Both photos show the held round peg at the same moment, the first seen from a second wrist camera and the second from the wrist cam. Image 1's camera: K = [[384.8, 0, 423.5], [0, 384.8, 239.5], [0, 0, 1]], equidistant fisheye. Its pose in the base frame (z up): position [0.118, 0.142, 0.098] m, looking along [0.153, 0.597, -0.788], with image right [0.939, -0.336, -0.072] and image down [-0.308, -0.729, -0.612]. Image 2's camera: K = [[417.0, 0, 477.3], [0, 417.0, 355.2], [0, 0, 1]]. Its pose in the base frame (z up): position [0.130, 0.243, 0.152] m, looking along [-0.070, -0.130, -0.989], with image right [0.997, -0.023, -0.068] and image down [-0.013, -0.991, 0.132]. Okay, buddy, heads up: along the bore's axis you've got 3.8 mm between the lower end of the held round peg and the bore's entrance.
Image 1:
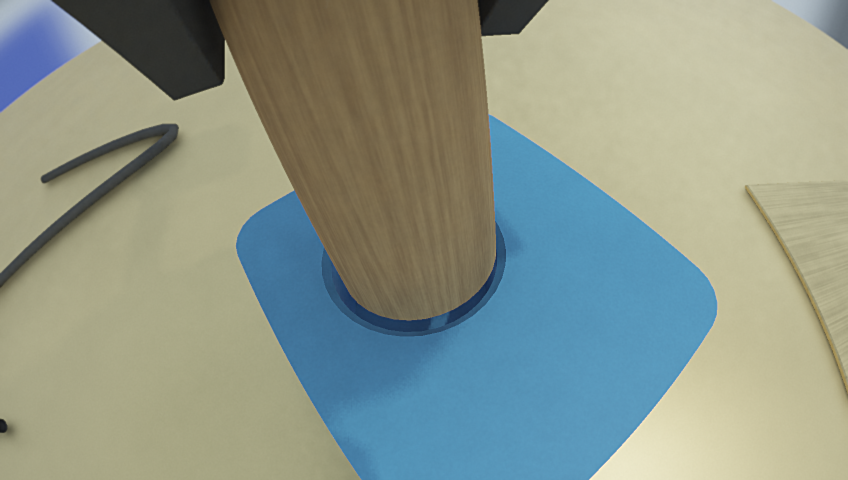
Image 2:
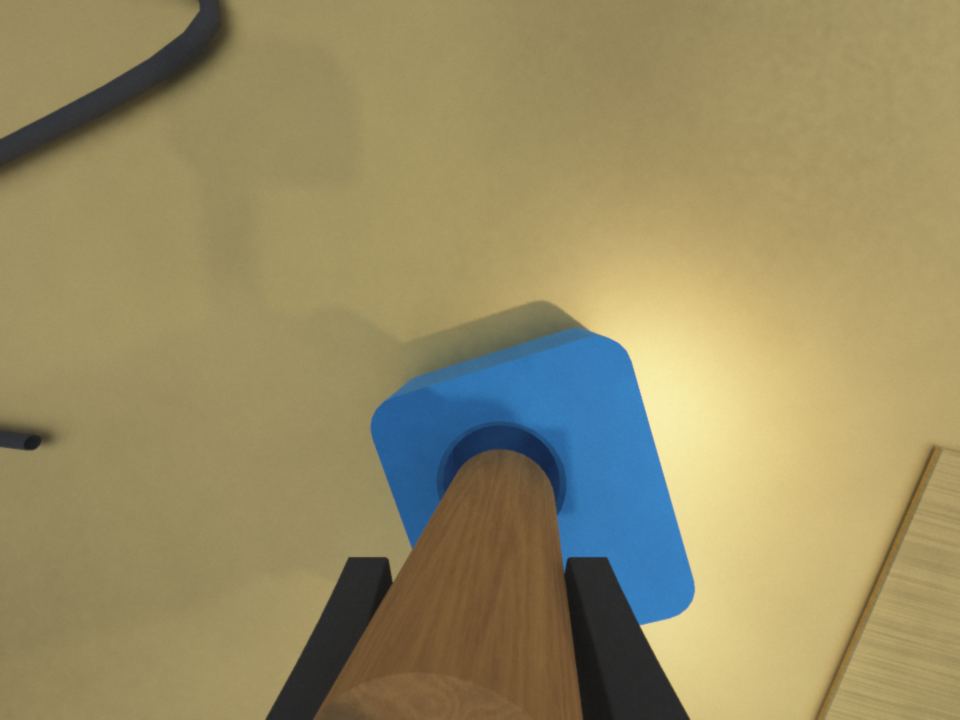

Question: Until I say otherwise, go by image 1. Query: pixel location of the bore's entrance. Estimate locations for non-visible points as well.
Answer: [412, 250]
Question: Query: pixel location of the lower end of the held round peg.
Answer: [416, 251]
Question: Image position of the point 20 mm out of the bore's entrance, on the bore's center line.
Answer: [400, 178]
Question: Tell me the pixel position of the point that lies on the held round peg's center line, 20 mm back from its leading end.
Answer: [393, 169]
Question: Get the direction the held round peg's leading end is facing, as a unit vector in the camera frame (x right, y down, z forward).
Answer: [0.16, 0.66, 0.74]
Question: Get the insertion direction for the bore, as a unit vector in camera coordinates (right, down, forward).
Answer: [0.07, 0.61, 0.79]
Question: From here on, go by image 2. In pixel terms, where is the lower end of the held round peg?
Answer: [501, 501]
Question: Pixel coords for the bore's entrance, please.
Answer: [500, 484]
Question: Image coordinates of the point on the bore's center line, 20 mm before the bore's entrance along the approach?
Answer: [499, 519]
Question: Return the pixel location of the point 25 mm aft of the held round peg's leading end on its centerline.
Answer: [492, 543]
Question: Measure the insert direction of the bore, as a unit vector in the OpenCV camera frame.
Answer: [0.07, -0.13, 0.99]
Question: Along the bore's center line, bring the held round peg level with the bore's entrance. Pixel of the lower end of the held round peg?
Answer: [501, 495]
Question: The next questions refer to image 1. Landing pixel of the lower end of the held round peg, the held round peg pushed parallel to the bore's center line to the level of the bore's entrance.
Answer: [418, 262]
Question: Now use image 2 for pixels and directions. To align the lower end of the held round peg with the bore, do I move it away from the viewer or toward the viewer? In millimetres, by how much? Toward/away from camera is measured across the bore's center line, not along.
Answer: 3.4 mm toward
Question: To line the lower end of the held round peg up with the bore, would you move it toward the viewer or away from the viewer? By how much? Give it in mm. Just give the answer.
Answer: 3.4 mm toward
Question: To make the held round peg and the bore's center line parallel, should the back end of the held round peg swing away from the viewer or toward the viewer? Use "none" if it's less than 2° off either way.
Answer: Away
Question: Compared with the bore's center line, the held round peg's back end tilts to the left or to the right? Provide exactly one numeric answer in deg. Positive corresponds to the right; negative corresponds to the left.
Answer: -4
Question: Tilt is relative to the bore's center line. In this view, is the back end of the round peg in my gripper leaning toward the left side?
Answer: Yes
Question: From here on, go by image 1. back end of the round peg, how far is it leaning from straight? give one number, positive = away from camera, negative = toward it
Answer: +5°
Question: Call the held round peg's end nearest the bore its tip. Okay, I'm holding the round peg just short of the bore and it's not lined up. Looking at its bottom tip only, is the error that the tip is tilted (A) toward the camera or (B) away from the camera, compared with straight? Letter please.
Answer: A
